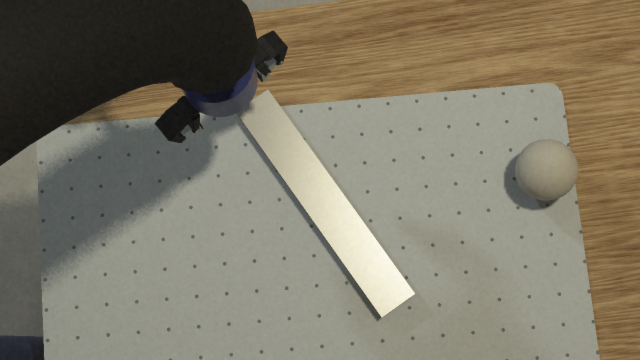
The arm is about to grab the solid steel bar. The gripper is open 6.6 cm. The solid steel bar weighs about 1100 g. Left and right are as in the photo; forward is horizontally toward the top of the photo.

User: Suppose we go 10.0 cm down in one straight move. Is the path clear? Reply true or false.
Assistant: false
